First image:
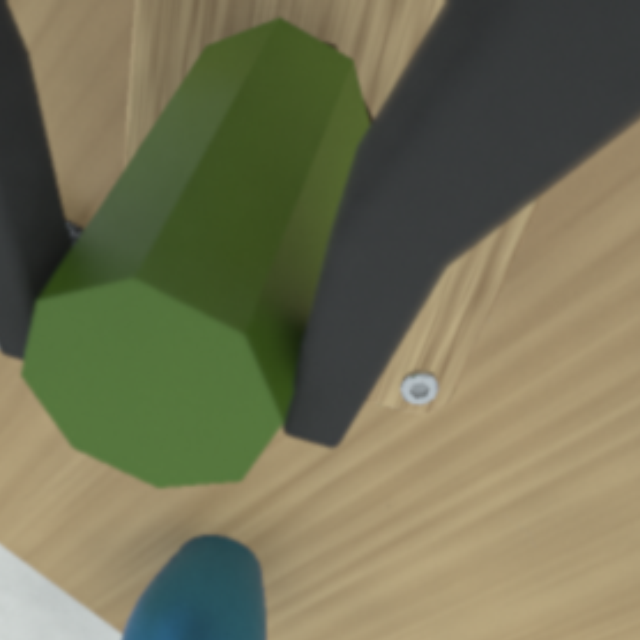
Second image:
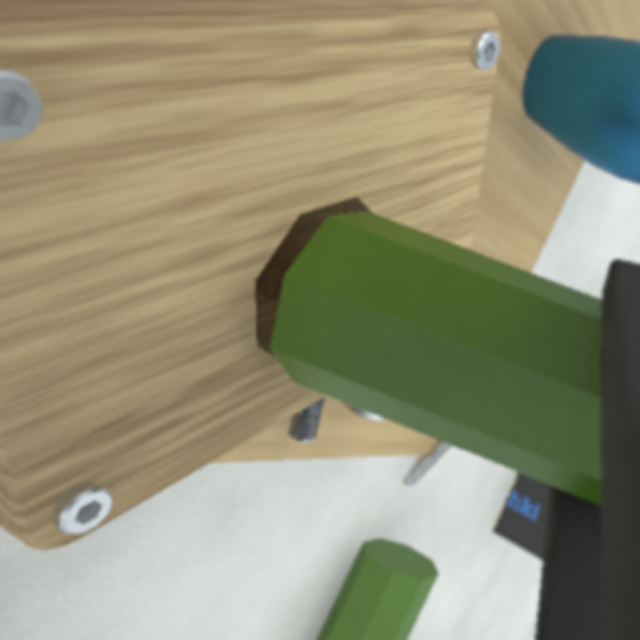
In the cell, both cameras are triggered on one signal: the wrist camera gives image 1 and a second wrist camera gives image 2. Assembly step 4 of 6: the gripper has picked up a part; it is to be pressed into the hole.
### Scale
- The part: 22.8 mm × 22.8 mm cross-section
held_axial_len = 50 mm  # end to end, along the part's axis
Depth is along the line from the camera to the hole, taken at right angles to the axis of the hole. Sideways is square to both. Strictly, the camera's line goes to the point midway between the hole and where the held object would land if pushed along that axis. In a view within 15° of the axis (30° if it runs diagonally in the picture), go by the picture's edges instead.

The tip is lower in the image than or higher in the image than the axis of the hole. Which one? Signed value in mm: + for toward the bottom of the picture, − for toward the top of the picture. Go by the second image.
1

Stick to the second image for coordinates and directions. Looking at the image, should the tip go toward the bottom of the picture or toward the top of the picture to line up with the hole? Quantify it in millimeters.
up, 1 mm

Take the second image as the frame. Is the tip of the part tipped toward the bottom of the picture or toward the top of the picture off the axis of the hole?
down

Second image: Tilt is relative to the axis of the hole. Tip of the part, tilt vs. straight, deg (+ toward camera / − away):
10°

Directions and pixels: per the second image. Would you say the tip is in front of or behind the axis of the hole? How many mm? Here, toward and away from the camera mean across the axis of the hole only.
in front, 1 mm
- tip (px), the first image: (274, 129)
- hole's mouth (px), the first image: (275, 139)
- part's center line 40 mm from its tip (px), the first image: (180, 330)
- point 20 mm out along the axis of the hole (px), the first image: (245, 193)
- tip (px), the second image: (331, 295)
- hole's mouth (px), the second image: (327, 284)
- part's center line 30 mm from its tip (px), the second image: (540, 376)
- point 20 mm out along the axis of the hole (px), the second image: (447, 345)
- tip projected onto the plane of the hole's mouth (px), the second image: (316, 288)
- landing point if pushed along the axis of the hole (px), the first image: (278, 124)

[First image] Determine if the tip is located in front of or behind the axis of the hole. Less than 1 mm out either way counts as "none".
in front
